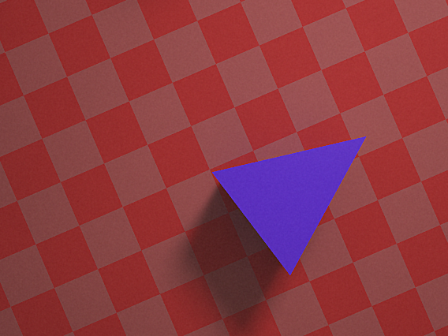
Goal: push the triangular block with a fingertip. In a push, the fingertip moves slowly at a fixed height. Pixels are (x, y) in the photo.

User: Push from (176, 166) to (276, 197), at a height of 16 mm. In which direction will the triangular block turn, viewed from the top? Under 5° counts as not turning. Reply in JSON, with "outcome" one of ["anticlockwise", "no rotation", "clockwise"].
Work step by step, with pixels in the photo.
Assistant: In the photo, it goes mostly right.
The center of mass is at (285, 196).
The push's line passes through the center of mass.
Pushing right, through the center of mass, slides it with almost no turn.
Answer: {"outcome": "no rotation"}
